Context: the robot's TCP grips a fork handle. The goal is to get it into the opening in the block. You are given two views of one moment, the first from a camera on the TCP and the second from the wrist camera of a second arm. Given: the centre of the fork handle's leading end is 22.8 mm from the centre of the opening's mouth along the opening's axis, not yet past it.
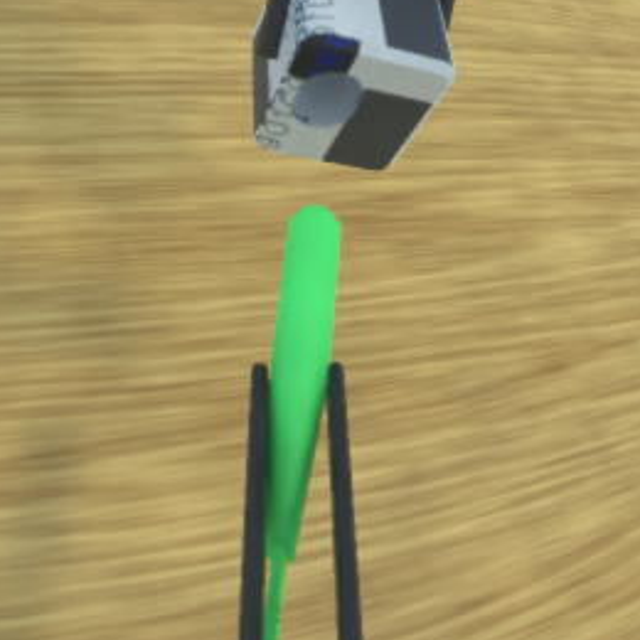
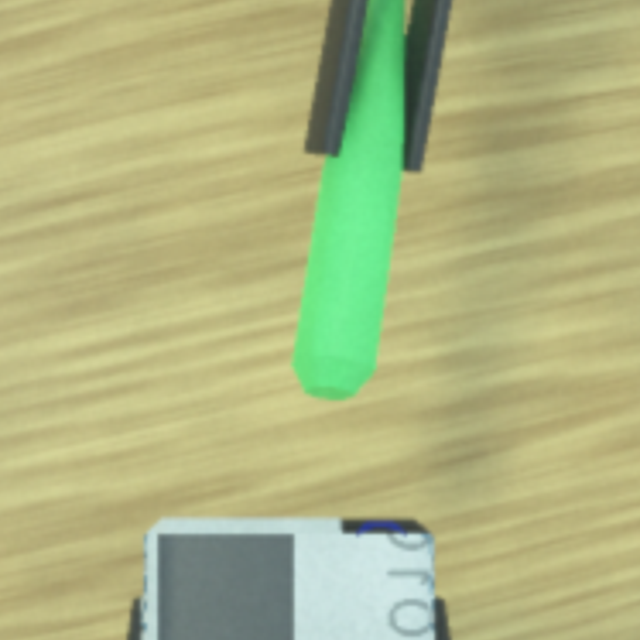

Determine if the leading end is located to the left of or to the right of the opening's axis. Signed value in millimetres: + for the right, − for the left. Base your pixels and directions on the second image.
-1.8
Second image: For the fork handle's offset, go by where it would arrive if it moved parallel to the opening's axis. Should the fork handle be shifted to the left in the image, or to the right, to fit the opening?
It should be shifted to the right.
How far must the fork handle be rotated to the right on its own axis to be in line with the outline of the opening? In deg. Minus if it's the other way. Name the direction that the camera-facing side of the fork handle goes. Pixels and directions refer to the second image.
-20
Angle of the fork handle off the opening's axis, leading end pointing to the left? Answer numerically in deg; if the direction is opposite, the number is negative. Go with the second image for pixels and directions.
9
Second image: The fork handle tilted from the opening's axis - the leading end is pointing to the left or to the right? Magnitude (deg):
Left, 9°
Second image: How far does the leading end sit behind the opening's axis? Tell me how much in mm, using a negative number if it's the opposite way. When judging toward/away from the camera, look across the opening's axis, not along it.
13.8
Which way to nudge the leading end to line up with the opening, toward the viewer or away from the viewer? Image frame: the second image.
Toward
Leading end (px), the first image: (316, 217)
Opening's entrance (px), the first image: (326, 100)
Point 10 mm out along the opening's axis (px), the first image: (329, 134)
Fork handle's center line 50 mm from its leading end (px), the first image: (294, 426)
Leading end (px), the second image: (329, 393)
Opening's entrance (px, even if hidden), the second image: (342, 530)
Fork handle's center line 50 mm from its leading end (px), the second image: (371, 108)
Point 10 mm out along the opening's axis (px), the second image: (341, 460)
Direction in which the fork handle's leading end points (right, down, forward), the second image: [-0.15, 0.96, -0.22]
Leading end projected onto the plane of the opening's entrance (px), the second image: (329, 538)
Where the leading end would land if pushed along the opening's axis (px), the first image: (310, 138)
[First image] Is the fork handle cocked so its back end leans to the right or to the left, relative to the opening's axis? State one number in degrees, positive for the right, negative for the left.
-8
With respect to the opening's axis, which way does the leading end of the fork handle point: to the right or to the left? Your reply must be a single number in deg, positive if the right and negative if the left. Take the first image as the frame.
8
